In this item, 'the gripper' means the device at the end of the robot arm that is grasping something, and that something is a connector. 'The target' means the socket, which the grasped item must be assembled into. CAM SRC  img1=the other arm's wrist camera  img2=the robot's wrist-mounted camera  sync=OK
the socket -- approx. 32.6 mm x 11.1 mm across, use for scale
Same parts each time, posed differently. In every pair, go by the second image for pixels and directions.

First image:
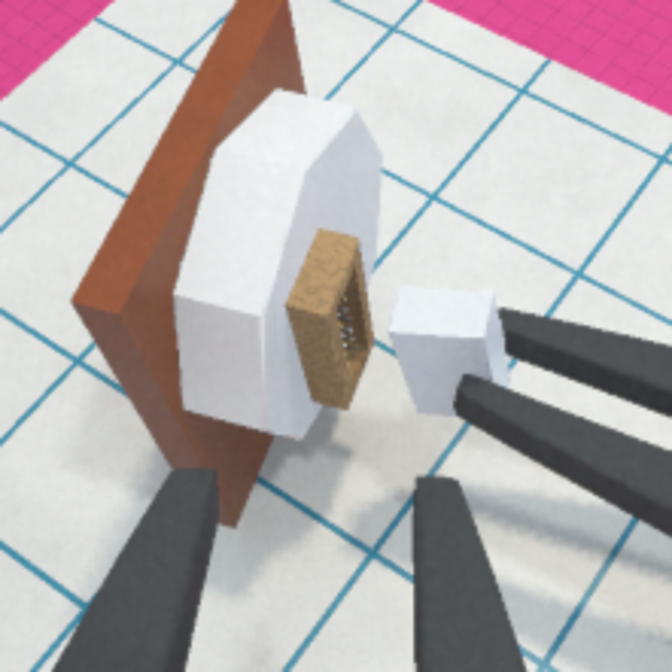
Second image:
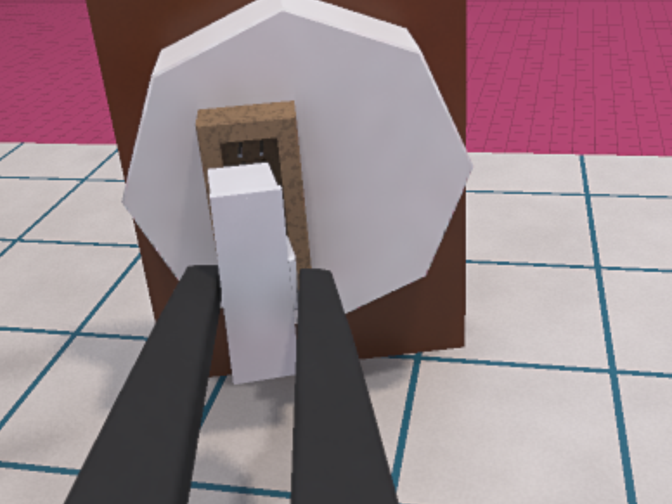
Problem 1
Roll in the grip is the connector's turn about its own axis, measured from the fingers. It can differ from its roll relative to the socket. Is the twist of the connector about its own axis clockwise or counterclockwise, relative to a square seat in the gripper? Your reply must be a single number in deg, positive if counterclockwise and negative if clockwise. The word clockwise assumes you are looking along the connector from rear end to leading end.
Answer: +6.9

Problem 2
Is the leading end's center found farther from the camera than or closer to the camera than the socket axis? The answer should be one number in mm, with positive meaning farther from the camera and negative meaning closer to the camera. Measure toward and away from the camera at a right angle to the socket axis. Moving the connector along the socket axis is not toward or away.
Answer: +0.4

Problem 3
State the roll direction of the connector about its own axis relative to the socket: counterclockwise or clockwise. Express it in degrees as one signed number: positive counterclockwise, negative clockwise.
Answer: -1.3

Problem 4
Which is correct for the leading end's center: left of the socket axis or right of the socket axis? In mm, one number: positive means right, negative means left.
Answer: -2.1

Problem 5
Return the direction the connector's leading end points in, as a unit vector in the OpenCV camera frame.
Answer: [-0.21, -0.31, 0.93]

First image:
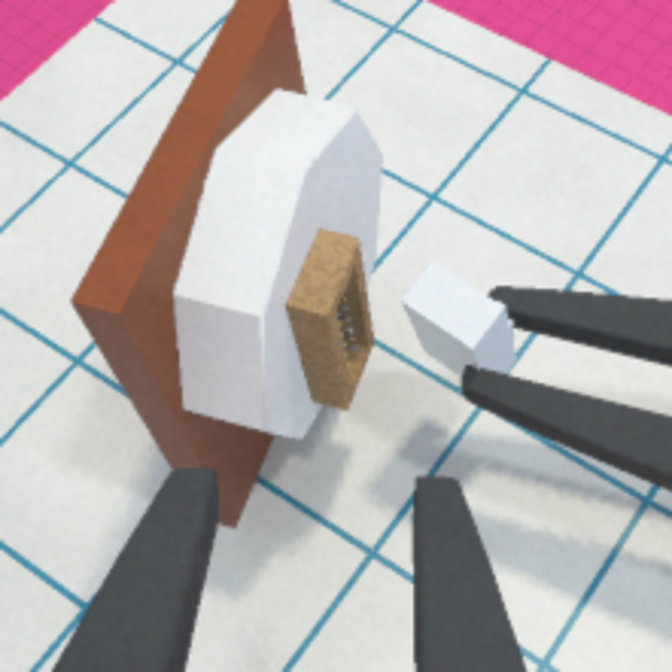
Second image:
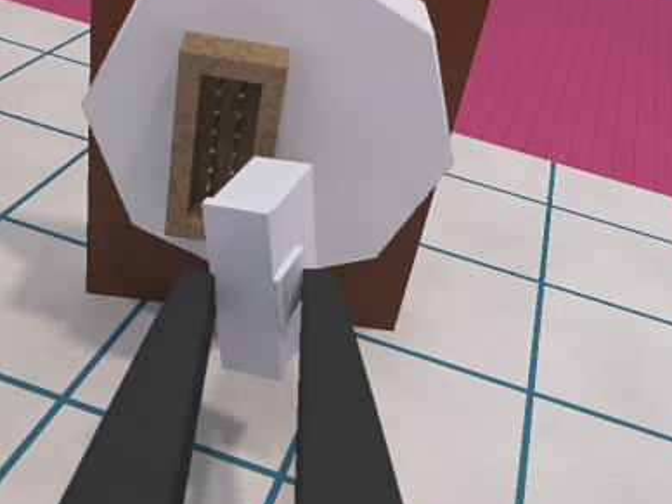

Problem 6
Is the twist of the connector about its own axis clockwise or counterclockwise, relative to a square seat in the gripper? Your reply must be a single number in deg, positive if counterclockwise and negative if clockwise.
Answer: +4.8

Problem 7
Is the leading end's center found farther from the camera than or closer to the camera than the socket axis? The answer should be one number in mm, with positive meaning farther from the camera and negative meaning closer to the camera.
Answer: +8.5

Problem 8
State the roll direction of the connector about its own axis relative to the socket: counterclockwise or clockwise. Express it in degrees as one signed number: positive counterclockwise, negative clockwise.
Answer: +12.3

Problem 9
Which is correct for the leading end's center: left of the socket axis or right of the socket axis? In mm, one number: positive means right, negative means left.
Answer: +14.3

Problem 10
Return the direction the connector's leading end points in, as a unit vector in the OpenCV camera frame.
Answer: [0.32, -0.47, 0.82]

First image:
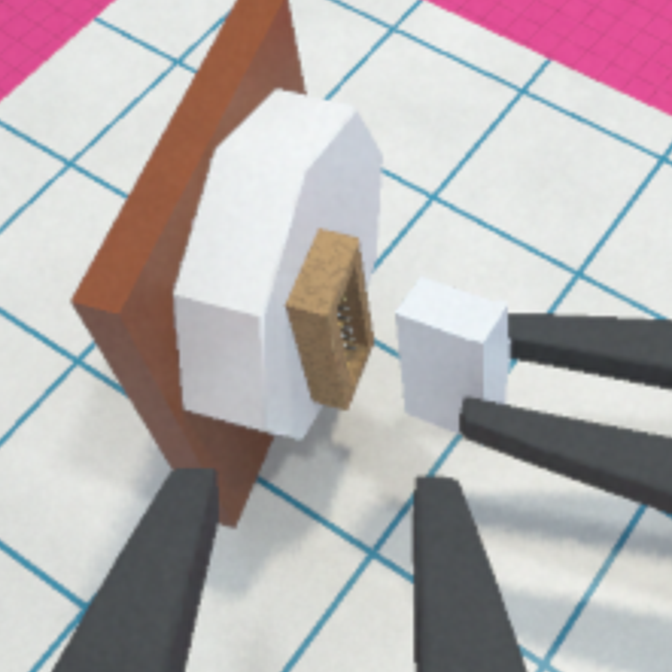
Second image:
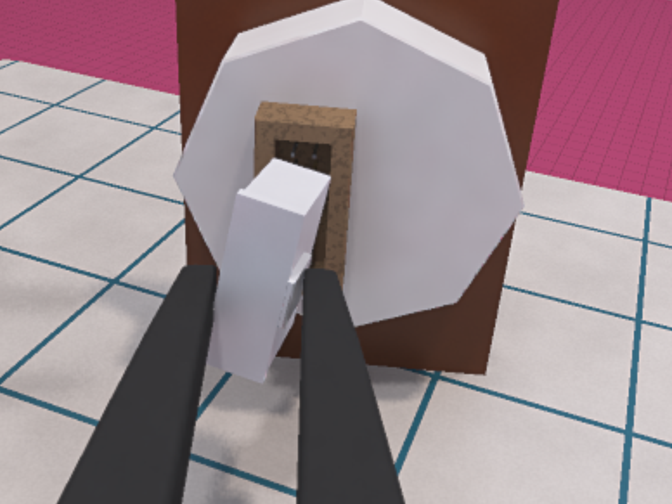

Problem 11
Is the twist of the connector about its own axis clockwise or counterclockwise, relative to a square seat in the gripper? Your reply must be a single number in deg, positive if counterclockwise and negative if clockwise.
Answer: -10.8

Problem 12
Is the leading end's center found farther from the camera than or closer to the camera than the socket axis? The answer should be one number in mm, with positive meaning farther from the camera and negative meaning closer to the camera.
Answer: -1.1

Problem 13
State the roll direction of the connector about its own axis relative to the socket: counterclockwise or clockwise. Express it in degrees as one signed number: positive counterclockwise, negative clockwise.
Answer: -9.6

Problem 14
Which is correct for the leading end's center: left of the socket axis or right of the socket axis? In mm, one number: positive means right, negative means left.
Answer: -1.7

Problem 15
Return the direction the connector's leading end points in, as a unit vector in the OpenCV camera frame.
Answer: [0.21, -0.38, 0.90]

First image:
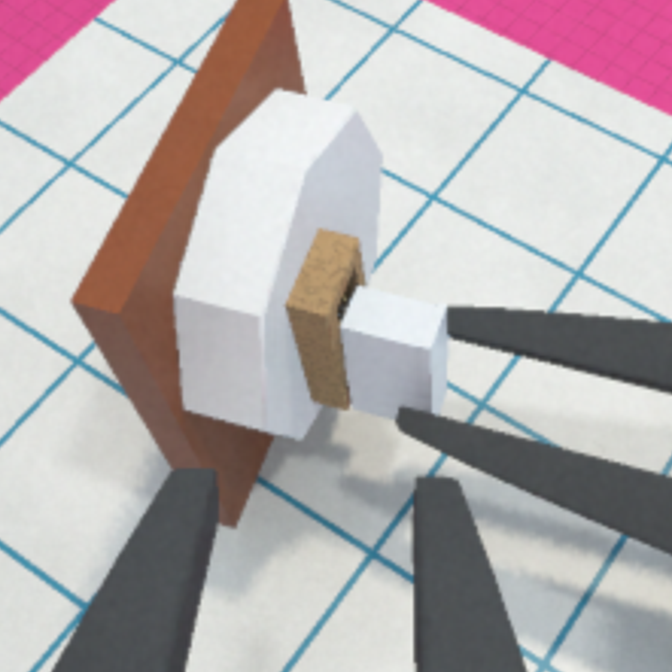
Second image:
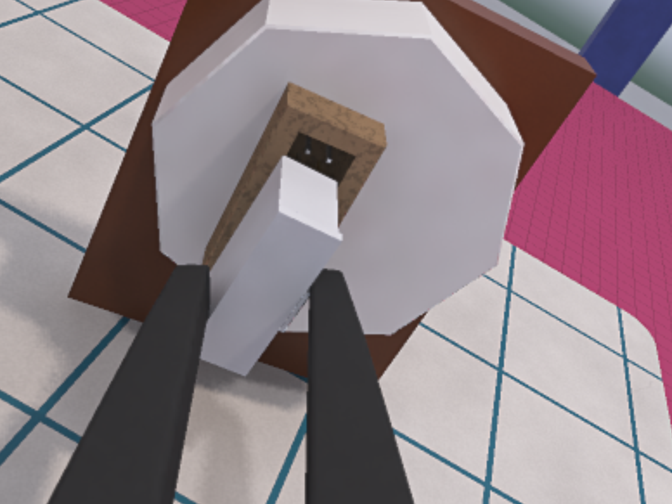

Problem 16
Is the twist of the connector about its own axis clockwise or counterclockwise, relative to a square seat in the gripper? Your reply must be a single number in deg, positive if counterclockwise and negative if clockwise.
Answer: -27.1

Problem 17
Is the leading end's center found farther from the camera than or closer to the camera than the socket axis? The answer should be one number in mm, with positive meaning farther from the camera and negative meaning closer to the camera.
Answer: +4.4

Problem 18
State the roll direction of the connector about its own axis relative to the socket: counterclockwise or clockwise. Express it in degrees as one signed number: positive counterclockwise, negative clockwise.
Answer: -4.0

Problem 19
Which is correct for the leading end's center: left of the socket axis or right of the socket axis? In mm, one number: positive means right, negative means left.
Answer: -3.6

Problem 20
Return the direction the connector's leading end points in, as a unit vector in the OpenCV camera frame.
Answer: [-0.04, -0.54, 0.84]

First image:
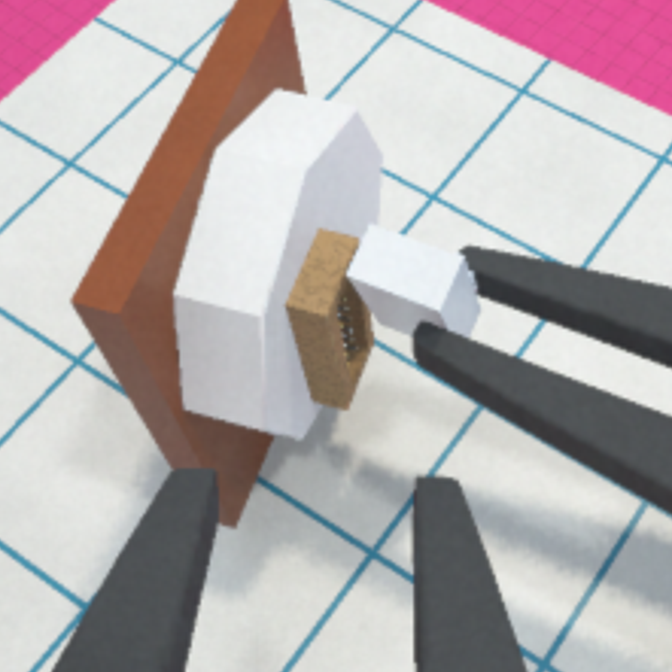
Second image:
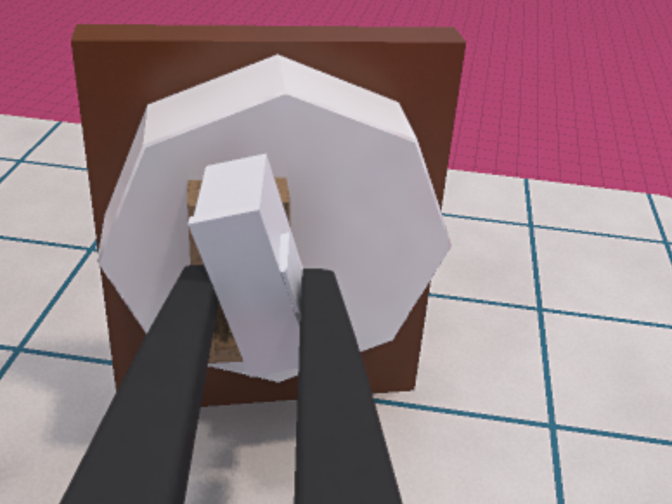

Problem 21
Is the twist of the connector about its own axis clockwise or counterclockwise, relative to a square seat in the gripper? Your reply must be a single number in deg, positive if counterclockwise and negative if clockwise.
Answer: +16.3

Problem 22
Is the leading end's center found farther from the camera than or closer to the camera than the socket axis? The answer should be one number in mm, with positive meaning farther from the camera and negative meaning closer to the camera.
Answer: -16.2

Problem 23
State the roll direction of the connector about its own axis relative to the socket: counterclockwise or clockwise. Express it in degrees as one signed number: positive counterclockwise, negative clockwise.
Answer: +16.3

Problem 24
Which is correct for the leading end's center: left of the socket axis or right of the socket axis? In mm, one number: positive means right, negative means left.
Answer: +5.1

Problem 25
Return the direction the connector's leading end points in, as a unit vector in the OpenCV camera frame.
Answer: [-0.04, -0.54, 0.84]

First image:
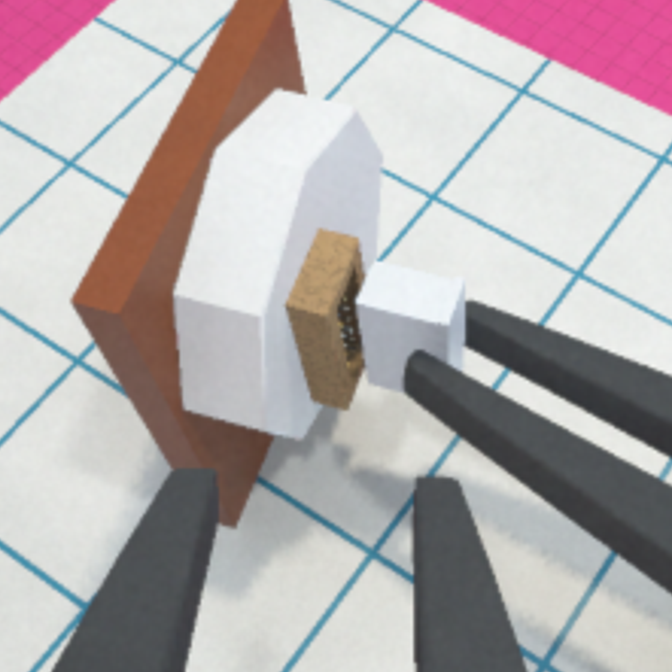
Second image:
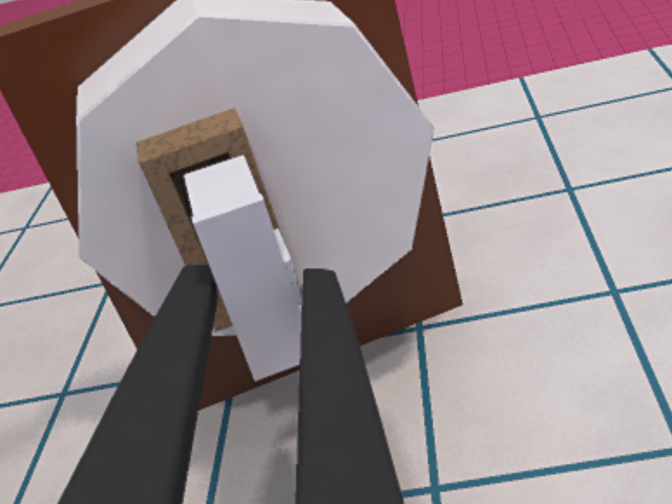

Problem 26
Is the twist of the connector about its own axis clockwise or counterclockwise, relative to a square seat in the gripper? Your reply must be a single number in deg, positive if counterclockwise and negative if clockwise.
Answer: +16.8

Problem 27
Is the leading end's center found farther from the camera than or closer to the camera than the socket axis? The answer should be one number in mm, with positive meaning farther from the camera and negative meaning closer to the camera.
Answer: -0.3

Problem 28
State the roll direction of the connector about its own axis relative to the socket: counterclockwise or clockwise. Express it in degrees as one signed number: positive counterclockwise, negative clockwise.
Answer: -1.5

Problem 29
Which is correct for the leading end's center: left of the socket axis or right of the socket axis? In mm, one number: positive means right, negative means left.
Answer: +2.0

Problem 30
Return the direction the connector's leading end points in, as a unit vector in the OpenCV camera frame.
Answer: [-0.28, -0.45, 0.84]
